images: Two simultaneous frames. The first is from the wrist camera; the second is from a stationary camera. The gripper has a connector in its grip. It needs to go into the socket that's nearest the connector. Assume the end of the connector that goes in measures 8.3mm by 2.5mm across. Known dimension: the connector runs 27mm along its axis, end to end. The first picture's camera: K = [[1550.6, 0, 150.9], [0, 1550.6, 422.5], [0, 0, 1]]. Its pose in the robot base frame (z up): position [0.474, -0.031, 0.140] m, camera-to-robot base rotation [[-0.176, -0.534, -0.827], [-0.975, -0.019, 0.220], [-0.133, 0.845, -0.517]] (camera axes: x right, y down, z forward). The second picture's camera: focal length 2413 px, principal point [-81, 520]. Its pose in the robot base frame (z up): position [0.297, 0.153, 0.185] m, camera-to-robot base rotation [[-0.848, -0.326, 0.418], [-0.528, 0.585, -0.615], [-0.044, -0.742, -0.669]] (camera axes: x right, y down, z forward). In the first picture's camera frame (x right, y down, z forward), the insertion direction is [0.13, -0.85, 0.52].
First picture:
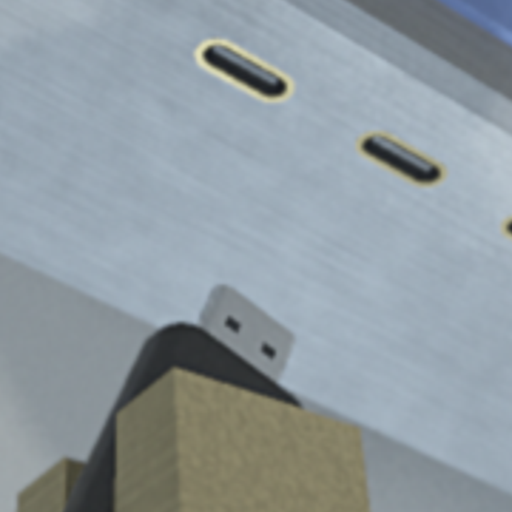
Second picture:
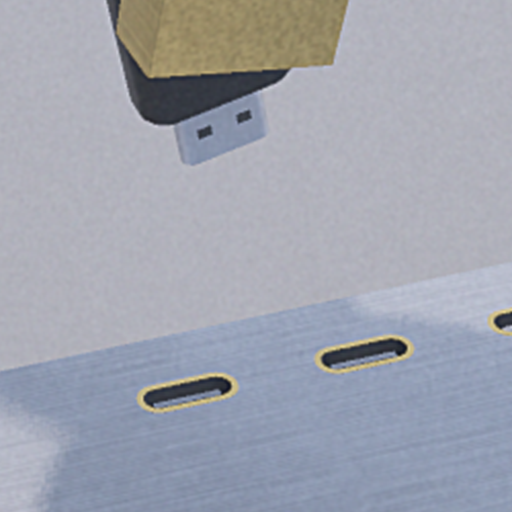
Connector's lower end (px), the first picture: [254, 314]
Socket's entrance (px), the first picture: [245, 71]
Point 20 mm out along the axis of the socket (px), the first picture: [220, 247]
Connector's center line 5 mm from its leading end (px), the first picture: [235, 359]
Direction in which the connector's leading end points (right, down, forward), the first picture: [0.35, -0.75, 0.56]
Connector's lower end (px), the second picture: [225, 145]
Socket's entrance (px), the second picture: [187, 392]
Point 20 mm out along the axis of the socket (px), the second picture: [194, 217]
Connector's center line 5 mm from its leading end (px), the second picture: [215, 101]
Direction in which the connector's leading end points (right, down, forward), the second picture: [0.25, 0.64, 0.72]
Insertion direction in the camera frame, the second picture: [0.04, 0.74, 0.67]
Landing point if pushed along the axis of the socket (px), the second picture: [214, 376]
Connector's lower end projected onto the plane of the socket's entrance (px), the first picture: [283, 78]

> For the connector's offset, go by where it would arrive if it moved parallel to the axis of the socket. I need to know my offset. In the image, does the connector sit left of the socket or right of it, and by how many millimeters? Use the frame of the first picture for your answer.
Right of it, 3 mm

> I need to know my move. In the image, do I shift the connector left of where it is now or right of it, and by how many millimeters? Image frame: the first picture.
Left of it, 3 mm

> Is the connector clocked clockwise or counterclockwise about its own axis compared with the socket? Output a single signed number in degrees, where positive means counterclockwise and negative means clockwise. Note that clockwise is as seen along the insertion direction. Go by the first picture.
0

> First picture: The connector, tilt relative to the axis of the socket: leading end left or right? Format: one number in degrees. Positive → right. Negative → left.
13

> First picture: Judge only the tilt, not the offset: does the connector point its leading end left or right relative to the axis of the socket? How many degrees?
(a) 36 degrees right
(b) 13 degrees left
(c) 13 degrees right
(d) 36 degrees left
c

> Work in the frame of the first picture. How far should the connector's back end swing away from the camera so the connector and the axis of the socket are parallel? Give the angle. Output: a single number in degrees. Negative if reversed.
5
